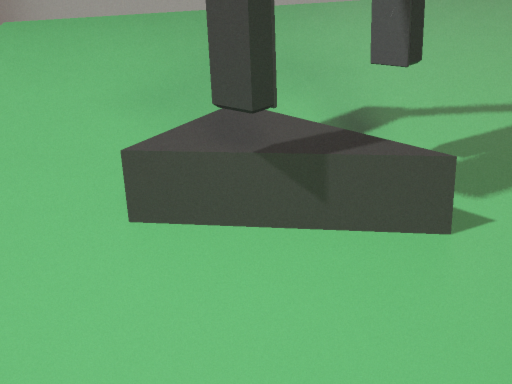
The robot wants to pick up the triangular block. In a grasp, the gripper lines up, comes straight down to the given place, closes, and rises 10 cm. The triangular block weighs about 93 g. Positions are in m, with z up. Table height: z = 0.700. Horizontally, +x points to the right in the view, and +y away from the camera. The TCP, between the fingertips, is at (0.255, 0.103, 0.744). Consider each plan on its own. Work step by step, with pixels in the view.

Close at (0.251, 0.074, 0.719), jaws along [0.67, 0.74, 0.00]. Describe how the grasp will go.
Open fingertips: (246, 215) and (389, 149)
Their height above the table: 0.019 m
Way in: clear.
The fingers overlap it by 0.008 m from their tips.
Width at the pads: 0.029 m
Once gripped, the pads press on it about 20° from head-on.
Weight: about 93 g
Center of mass: (263, 167), 0.033 m horizontally from the middle of where it's gripped
The pads can hold that.
Answer: It's held firmly, and lifts cleanly.

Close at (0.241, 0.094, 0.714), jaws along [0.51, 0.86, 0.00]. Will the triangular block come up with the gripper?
Open fingertips: (235, 209) and (338, 143)
Their height above the table: 0.014 m
Way in: clear.
The fingers overlap it by 0.013 m from their tips.
Width at the pads: 0.045 m
Once gripped, the pads press on it about 20° from head-on.
Weight: about 93 g
Center of mass: (263, 167), 0.013 m horizontally from the middle of where it's gripped
The pads can hold that.
Answer: Yes
